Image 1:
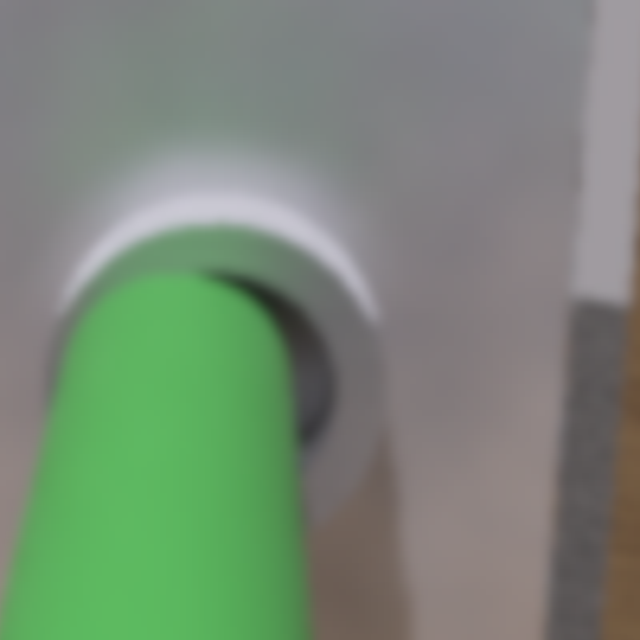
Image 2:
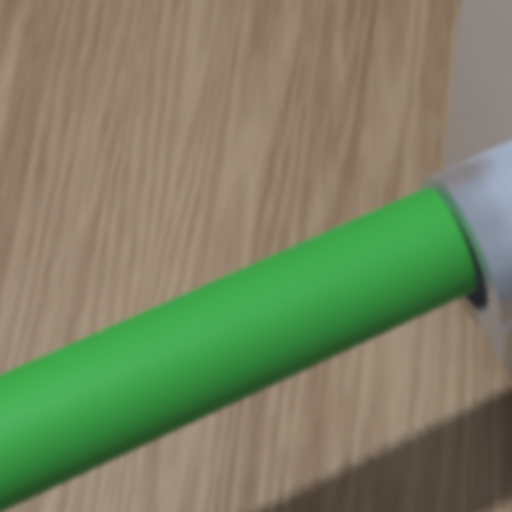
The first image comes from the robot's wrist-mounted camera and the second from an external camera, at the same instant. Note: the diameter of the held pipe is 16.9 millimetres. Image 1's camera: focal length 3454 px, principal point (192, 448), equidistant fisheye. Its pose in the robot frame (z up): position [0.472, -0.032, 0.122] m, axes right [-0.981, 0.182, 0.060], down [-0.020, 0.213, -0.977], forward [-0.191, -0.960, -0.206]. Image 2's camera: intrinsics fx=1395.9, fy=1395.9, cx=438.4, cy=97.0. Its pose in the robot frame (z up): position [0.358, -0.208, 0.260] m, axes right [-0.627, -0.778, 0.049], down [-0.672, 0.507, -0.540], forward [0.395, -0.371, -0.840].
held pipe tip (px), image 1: (175, 387)
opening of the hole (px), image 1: (215, 392)
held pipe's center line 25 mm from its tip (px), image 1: (169, 461)
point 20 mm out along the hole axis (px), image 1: (211, 448)
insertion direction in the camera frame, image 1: [0.02, -0.20, 0.98]
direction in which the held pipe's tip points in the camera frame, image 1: [0.01, -0.21, 0.98]
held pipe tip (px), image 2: (448, 239)
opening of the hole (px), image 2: (459, 255)
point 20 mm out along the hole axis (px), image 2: (335, 310)
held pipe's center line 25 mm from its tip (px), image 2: (294, 309)
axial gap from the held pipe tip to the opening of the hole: 0.2 mm
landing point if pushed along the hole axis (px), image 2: (450, 239)
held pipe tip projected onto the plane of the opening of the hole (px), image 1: (175, 387)
